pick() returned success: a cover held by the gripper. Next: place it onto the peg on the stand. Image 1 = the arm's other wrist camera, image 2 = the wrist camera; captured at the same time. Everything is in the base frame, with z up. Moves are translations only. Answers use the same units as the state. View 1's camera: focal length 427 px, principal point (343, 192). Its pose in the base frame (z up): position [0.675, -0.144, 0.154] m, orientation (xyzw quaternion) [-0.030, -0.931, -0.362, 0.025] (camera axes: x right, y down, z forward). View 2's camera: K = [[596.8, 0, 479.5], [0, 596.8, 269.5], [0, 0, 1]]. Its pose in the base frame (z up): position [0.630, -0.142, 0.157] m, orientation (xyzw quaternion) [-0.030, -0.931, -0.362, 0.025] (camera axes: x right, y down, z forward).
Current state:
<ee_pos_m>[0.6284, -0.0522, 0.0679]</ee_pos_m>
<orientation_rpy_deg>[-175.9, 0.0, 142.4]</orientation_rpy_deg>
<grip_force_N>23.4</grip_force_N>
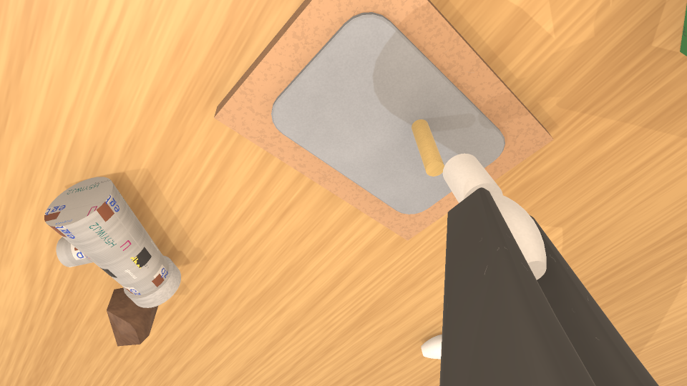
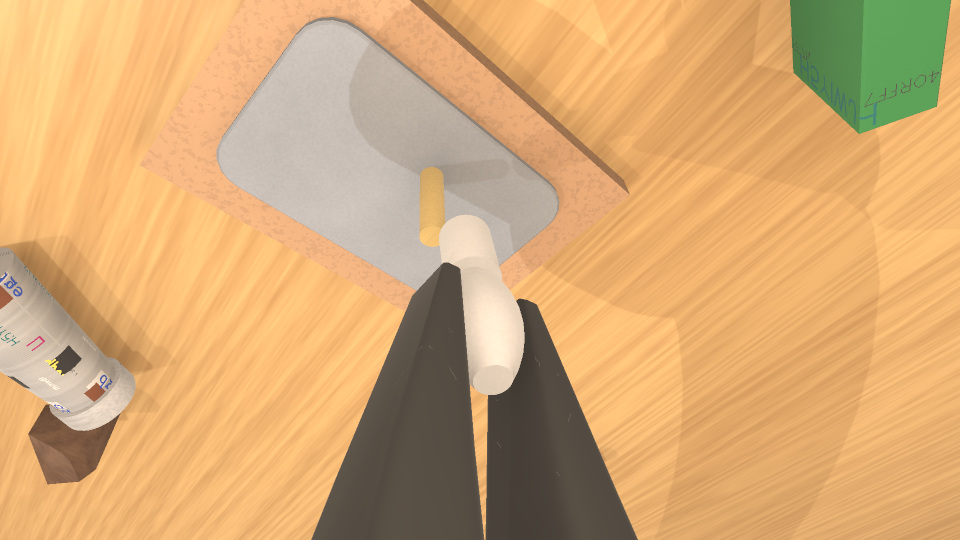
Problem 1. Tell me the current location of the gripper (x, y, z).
[0.6284, -0.0522, 0.0679]
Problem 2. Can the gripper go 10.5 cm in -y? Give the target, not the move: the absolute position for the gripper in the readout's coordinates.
[0.6284, -0.1572, 0.0679]
